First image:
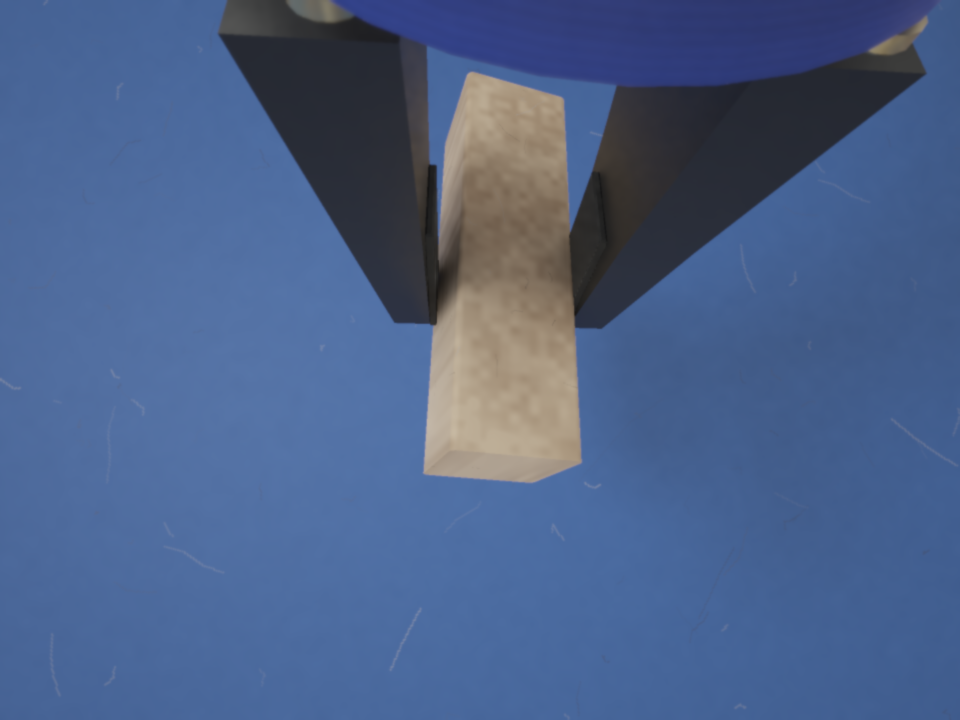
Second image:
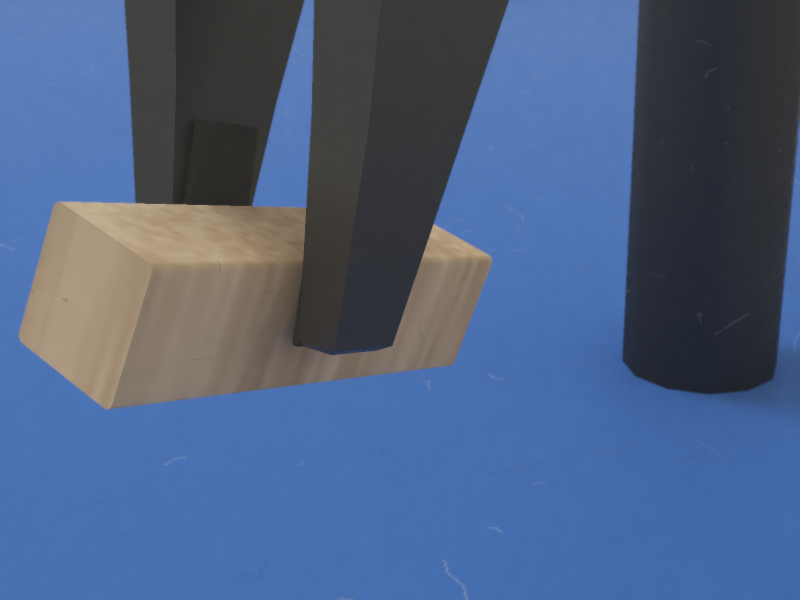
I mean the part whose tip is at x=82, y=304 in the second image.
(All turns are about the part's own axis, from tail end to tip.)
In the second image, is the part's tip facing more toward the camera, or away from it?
Toward
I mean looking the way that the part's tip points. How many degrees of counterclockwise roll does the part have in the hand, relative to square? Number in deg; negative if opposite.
+13
